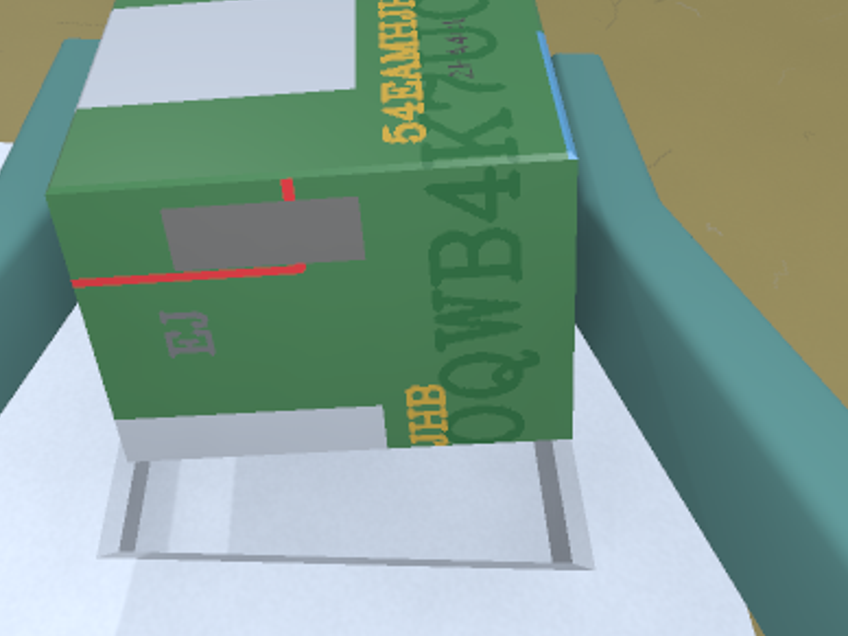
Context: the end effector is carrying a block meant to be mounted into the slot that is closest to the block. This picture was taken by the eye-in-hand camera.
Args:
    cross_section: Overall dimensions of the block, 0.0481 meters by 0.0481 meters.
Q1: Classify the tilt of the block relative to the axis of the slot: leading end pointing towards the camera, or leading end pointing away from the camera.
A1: towards

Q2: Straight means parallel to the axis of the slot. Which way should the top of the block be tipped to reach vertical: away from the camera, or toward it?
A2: toward

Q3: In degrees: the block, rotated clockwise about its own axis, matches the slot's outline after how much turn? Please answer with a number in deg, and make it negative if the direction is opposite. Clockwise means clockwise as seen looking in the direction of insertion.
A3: 0

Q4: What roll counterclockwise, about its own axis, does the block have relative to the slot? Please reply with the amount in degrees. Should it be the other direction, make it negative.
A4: 0

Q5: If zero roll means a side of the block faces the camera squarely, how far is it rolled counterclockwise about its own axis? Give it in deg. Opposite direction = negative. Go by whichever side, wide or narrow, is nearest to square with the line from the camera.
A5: -6

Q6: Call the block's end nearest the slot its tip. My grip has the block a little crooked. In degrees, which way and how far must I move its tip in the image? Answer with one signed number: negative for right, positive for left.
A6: 7°

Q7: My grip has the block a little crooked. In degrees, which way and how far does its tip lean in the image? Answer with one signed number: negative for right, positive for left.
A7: -7°

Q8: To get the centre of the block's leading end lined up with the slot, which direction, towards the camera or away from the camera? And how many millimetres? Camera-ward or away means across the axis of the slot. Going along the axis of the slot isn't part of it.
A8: 1 mm away

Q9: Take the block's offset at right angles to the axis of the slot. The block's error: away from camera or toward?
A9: Toward the camera.
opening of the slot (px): (347, 360)
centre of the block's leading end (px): (349, 288)
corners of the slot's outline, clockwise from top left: (178, 216), (518, 226), (575, 553), (117, 541)
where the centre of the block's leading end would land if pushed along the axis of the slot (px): (345, 364)
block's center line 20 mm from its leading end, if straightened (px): (354, 169)
